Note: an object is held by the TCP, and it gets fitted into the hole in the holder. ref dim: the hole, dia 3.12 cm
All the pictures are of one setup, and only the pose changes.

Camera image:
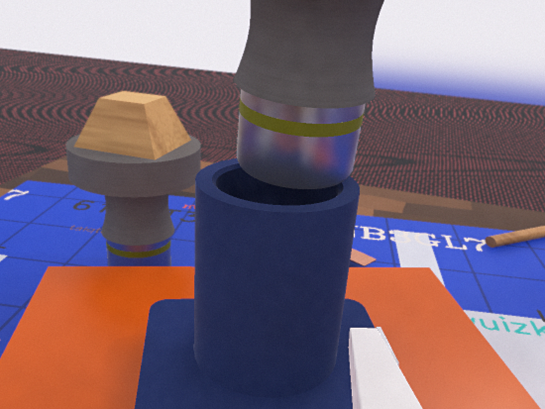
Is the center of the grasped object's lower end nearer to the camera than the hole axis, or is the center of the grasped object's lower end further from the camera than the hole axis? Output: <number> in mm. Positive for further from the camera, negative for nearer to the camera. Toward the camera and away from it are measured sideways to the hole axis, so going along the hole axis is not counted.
6
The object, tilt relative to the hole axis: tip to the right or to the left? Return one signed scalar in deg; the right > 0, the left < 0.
-2
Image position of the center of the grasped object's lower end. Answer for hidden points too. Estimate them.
[294, 164]
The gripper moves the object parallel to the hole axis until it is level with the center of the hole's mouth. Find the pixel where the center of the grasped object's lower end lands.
[293, 175]

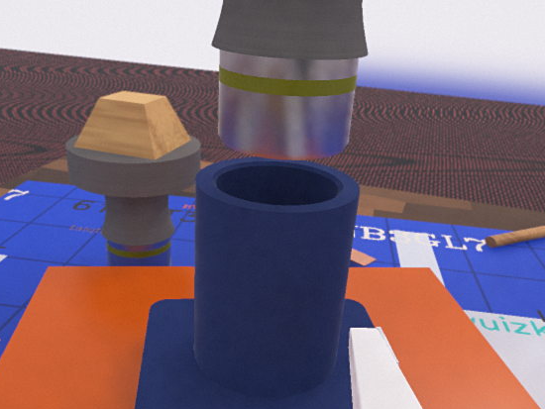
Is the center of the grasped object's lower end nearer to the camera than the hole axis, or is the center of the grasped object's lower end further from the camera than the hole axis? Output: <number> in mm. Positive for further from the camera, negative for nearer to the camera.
-6
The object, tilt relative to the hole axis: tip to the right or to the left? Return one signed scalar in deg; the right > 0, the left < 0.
0
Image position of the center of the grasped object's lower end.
[282, 141]
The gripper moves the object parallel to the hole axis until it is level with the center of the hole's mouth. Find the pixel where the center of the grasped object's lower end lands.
[279, 189]

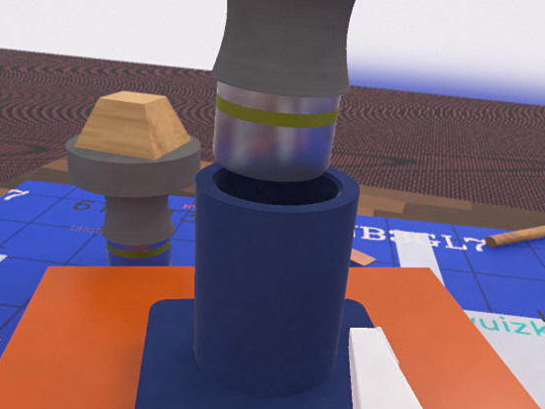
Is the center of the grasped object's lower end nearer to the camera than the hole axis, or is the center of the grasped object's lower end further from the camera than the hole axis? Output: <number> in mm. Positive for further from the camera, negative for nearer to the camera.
6
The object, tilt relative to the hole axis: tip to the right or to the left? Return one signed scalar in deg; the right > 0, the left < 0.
-3
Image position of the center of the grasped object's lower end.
[270, 161]
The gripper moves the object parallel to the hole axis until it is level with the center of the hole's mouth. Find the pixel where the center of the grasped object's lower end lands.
[269, 173]

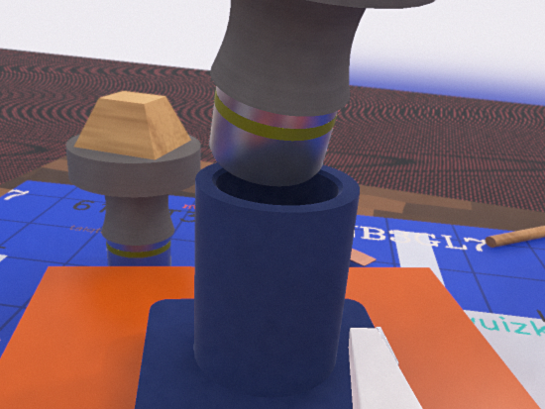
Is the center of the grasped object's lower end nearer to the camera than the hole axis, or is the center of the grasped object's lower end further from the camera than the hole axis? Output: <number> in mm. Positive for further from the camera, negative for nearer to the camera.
9
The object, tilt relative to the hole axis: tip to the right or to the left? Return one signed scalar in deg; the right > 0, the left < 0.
-7
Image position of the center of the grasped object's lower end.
[265, 154]
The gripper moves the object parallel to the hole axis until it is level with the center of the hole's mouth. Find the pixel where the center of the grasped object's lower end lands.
[265, 169]

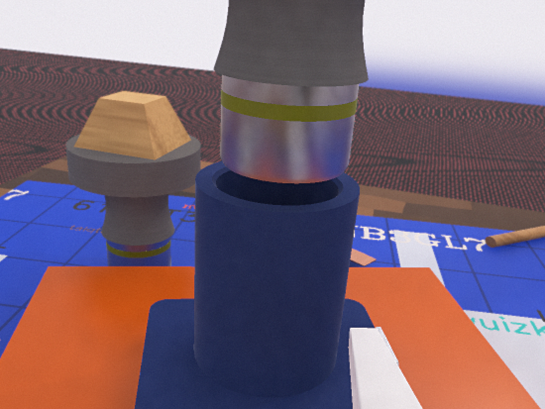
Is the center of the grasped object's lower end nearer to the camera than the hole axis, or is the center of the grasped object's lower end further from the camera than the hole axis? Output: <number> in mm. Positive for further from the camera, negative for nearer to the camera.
-7
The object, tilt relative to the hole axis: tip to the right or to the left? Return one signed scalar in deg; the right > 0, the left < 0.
0
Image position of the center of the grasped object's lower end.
[283, 162]
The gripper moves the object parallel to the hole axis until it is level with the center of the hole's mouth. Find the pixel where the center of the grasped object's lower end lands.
[281, 190]

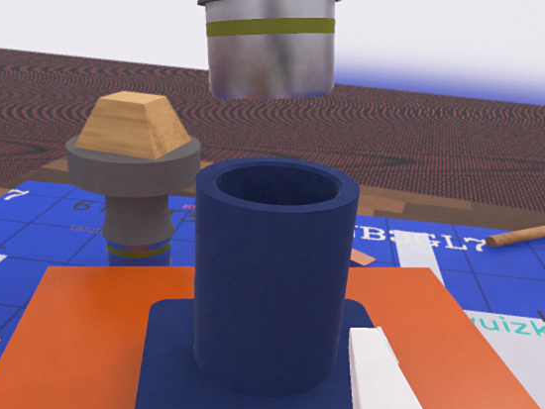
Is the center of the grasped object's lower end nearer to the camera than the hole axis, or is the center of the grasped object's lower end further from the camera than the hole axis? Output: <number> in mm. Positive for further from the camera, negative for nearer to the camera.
5
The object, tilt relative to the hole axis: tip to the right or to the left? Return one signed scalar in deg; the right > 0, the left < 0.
5
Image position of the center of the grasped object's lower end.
[271, 93]
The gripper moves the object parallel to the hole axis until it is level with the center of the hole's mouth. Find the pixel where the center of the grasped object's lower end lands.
[266, 173]

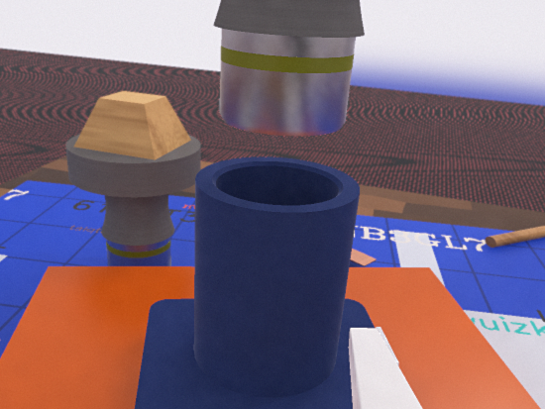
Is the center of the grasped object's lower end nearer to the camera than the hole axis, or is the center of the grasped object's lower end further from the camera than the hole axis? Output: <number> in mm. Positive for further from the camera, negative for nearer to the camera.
0
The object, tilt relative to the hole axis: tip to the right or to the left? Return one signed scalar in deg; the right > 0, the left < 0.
0
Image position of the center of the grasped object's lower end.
[282, 120]
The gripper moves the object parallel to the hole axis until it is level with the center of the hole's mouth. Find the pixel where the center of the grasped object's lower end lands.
[277, 181]

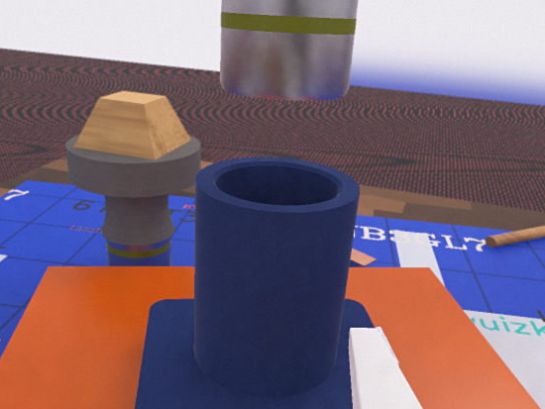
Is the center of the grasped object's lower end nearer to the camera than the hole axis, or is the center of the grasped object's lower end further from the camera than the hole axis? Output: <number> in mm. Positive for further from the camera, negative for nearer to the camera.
0
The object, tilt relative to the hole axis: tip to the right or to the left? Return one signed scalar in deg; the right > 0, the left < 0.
1
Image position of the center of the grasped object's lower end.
[283, 90]
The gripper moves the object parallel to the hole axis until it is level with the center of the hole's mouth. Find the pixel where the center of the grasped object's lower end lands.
[277, 180]
